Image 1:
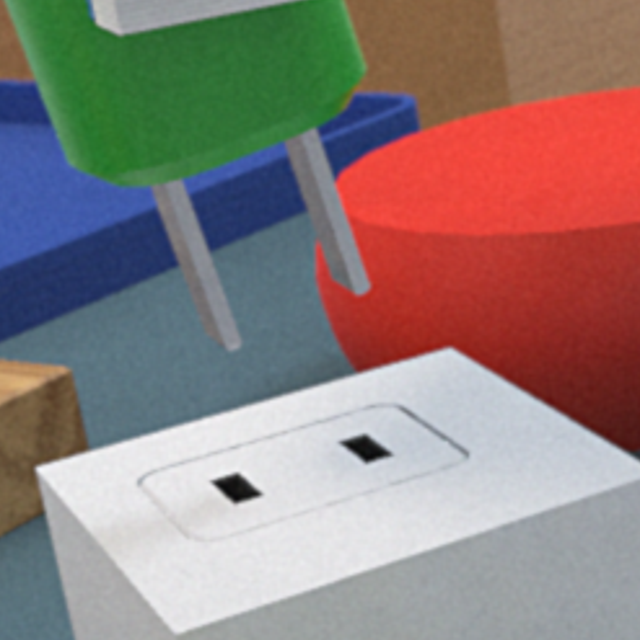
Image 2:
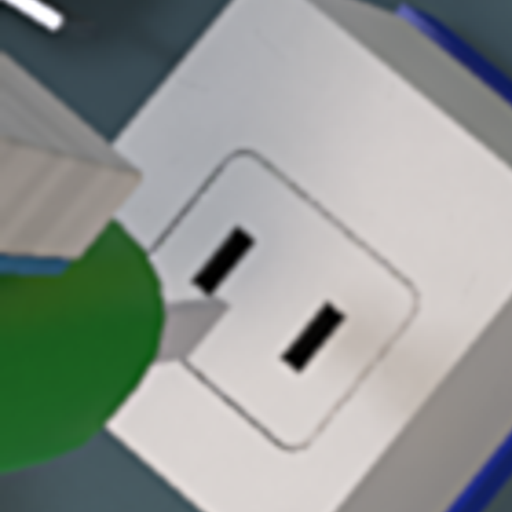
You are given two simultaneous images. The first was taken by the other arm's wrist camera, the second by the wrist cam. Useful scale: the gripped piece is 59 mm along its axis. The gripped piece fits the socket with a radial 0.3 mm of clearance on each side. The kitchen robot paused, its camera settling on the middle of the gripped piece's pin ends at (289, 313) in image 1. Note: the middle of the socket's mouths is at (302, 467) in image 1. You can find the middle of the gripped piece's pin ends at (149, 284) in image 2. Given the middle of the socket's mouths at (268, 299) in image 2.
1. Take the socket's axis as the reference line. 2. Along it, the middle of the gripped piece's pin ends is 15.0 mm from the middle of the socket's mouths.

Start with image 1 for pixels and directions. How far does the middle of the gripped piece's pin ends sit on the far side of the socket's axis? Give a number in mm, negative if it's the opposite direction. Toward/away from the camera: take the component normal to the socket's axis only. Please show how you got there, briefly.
Image 1: tip at (289, 313), socket at (302, 467)
Image 2: tip at (149, 284), socket at (268, 299)
Let g be the gap along the axis, d the offset away from image 1's camera, and s the offset to the right in image 1
s ≈ 1.5 mm
In image 1 it looks 14.1 mm out along the axis: 0.93 g + 0.36 d = 14.1
In image 2 it looks -1.0 mm across the axis (down is positive): 0.61 d - 0.8 s = -1.0
Solving: g = 15.0 mm, d = 0.3 mm
Answer: 0.3

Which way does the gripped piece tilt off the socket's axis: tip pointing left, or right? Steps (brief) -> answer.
Tip at (289, 313)
20 mm back along its center line: (217, 113)
If it were straight, that would be at (250, 103)
The difference has a component of 33.7 px left
At about 11.59 px/mm, that's 33.7 / 11.59 = 2.9 mm
Its tail end leans asin(2.9 / 20) = 8° that way, so its tip points right
Answer: Right

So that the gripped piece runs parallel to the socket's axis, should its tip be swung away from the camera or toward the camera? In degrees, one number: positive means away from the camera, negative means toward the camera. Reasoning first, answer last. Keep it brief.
If it were straight, the gripped piece would be seen about 73° from end-on
It's seen about 71° from end-on
Its tail end leans 73 - 71 = 2° toward the camera, so its tip points away from the camera
Answer: -2

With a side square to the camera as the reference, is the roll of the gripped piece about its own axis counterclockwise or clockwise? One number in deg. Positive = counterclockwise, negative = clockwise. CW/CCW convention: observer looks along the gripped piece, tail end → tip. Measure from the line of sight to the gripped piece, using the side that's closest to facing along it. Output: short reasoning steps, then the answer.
Across its tip, its midline runs from (217, 345) to (359, 283)
Square to the camera, that would run from (213, 340) to (363, 288)
So it's rolled about 13° counterclockwise
Answer: 13
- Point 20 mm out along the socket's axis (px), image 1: (263, 266)
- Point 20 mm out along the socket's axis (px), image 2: (117, 294)
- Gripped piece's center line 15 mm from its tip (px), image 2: (33, 296)
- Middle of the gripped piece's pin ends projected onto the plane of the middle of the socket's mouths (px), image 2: (258, 289)
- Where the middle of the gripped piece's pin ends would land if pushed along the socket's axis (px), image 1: (317, 463)
